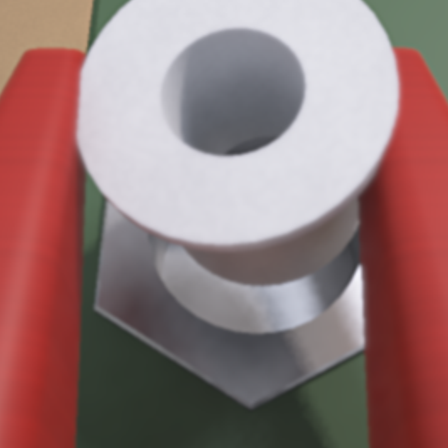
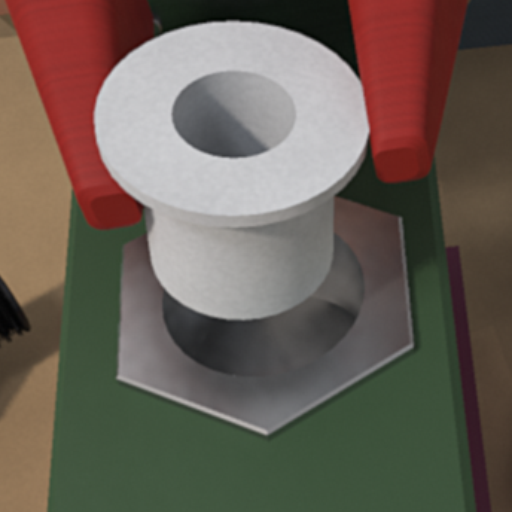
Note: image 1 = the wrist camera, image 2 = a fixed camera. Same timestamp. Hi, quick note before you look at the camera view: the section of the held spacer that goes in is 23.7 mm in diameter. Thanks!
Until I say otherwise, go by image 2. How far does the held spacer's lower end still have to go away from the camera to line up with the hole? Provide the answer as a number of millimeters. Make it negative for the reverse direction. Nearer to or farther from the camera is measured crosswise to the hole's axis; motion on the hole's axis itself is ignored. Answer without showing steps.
0
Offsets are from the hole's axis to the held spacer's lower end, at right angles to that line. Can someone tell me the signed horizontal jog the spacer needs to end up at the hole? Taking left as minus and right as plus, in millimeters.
+1 mm
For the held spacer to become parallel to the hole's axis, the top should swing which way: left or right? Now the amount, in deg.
left, 7.4°
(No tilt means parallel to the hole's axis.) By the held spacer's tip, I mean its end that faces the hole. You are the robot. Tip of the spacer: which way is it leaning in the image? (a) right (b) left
b
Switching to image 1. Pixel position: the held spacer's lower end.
(265, 190)
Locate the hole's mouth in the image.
(256, 226)
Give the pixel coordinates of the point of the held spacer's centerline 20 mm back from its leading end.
(239, 112)
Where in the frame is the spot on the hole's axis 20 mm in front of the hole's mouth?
(255, 158)
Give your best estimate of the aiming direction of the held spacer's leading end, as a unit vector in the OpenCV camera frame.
[0.17, 0.47, 0.87]
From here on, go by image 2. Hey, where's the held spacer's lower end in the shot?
(242, 248)
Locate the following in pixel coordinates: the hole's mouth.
(263, 292)
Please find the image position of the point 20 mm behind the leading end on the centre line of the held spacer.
(236, 141)
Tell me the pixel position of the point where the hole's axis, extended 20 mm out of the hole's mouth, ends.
(238, 197)
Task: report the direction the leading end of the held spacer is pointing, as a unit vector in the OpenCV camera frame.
[-0.11, 0.58, 0.80]
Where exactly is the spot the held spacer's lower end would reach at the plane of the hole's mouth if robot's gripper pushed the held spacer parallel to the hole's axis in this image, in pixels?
(255, 295)
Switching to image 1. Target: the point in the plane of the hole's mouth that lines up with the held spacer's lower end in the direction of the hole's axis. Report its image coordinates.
(265, 223)
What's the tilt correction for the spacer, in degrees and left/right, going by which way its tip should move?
7.5° left
